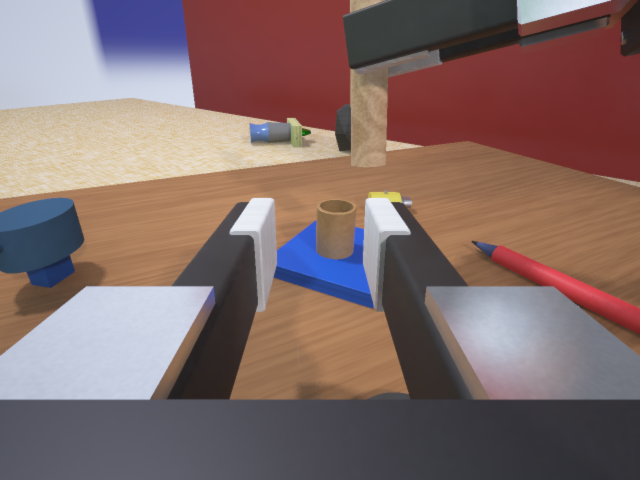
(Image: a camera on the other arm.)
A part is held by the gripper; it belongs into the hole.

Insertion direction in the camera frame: [-0.02, 0.89, 0.46]

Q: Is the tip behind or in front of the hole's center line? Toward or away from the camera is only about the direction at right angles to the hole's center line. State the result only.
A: Behind

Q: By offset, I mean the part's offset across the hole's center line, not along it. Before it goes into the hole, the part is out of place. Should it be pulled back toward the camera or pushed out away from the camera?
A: Pulled back

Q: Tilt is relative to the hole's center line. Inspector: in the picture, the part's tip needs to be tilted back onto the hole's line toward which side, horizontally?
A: Left

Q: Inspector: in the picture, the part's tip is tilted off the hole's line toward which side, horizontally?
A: Right
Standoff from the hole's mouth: 23.6 mm

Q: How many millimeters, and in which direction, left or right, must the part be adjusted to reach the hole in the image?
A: 16.0 mm, left

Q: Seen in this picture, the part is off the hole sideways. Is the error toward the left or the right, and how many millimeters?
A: Toward the right, 16.0 mm
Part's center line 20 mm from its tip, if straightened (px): [371, 126]
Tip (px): [368, 164]
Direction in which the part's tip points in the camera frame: [0.04, 0.94, 0.35]
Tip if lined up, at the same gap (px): [338, 165]
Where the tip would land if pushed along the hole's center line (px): [364, 204]
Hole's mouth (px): [336, 206]
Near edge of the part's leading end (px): [368, 167]
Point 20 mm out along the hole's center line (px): [338, 171]

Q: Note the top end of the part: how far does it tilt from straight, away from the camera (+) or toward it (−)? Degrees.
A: 6°

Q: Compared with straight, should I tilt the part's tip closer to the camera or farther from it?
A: Farther from the camera.
